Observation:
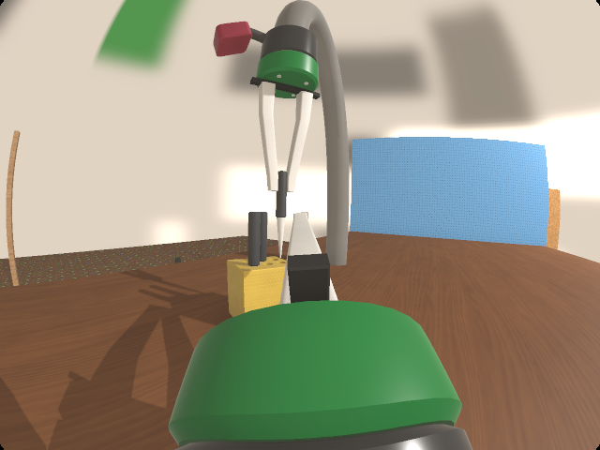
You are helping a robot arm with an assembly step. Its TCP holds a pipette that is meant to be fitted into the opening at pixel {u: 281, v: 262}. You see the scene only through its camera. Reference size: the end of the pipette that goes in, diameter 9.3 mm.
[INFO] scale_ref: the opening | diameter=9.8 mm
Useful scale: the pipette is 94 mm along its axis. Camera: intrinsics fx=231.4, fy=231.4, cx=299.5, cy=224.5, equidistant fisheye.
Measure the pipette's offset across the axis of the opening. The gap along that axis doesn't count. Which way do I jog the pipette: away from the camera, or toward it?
toward

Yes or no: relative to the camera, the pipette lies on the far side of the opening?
Yes

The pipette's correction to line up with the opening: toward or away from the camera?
Toward
